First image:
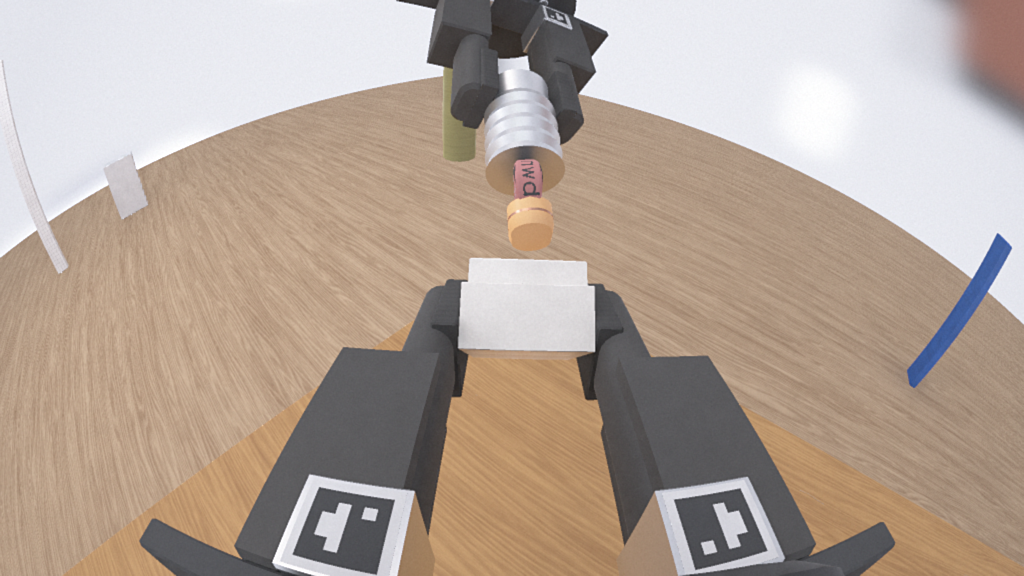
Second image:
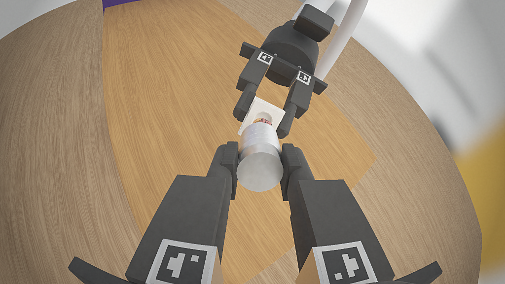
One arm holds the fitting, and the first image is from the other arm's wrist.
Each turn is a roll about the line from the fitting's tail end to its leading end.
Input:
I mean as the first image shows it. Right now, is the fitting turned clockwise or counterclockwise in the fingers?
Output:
counterclockwise

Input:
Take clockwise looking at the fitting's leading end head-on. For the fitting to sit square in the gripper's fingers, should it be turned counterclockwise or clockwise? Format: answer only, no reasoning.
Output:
clockwise
